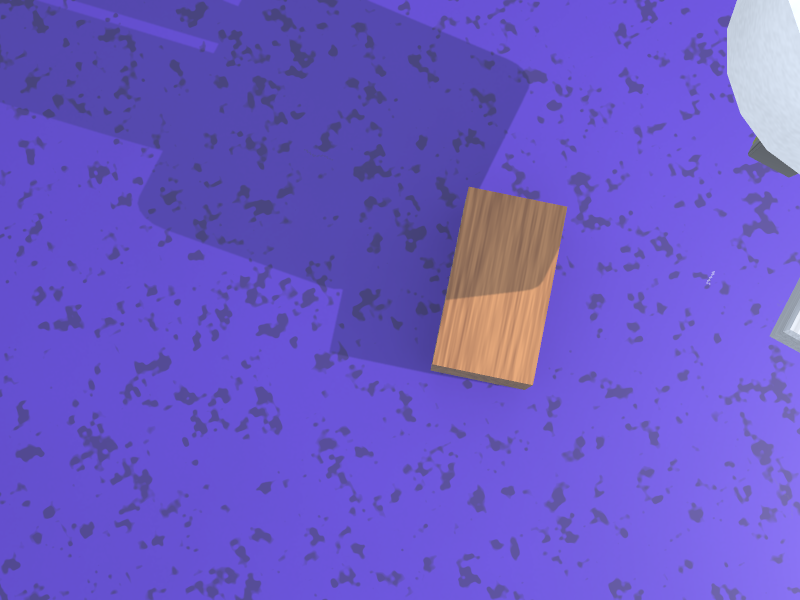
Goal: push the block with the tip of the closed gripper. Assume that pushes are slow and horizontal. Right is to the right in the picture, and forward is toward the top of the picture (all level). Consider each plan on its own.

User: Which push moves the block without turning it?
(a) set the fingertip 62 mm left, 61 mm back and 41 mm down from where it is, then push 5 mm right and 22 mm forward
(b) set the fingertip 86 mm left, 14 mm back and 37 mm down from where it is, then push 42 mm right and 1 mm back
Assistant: (a)

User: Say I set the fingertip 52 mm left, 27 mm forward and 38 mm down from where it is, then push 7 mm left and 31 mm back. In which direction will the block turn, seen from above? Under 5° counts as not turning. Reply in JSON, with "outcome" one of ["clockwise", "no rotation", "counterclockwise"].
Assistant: {"outcome": "counterclockwise"}

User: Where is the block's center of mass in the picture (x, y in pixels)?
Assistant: [497, 290]
